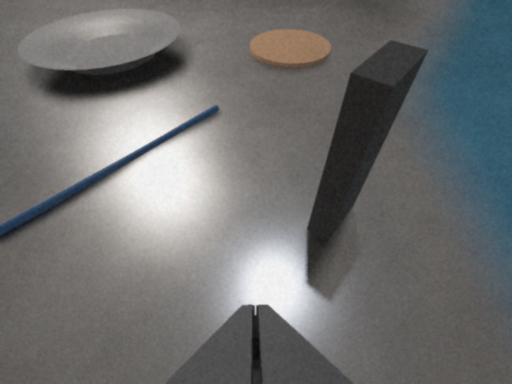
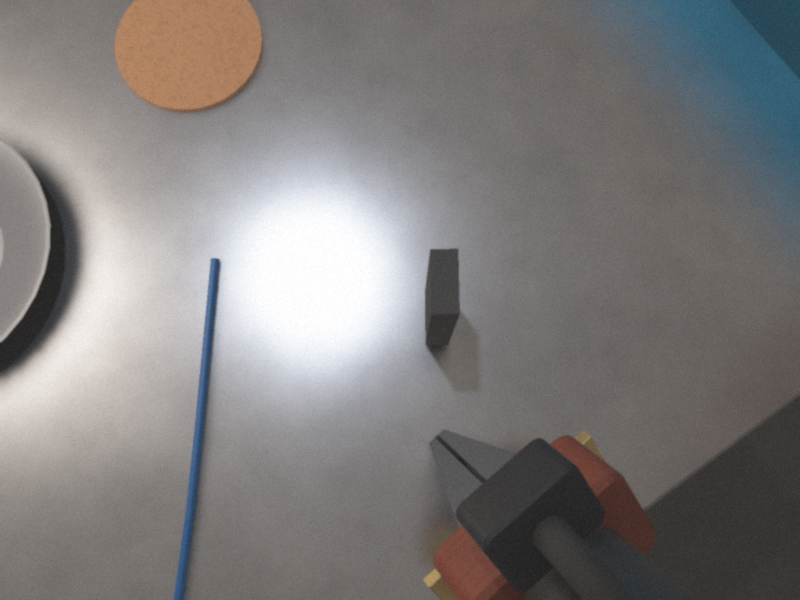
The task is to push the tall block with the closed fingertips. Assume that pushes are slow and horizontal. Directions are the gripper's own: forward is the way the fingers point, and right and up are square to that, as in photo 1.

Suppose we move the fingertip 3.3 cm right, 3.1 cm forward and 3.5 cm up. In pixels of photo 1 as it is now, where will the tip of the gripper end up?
(313, 223)

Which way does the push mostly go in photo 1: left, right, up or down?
up

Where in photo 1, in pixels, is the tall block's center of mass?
(352, 162)

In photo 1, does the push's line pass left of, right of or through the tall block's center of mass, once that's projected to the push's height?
Left of it

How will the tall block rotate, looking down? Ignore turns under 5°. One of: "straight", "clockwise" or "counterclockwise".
clockwise
